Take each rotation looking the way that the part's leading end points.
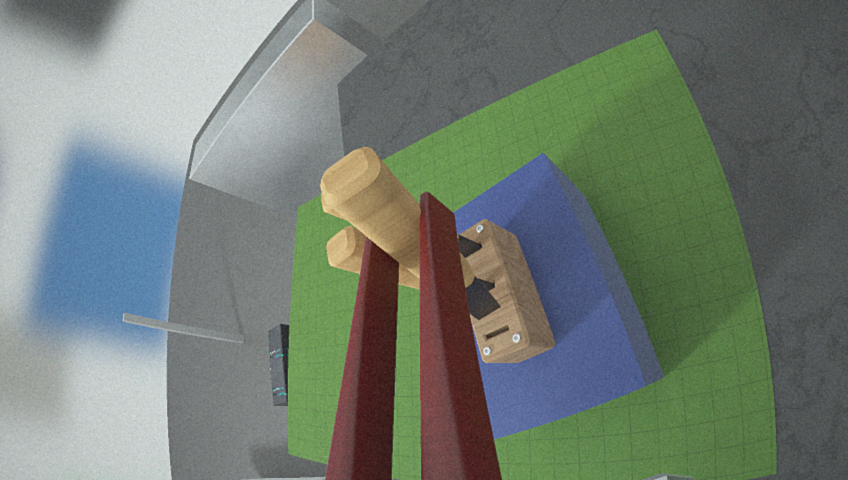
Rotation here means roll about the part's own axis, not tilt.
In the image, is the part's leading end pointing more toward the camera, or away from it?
away

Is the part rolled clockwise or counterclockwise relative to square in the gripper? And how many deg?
counterclockwise, 11°

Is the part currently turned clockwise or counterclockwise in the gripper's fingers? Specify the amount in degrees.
counterclockwise, 11°
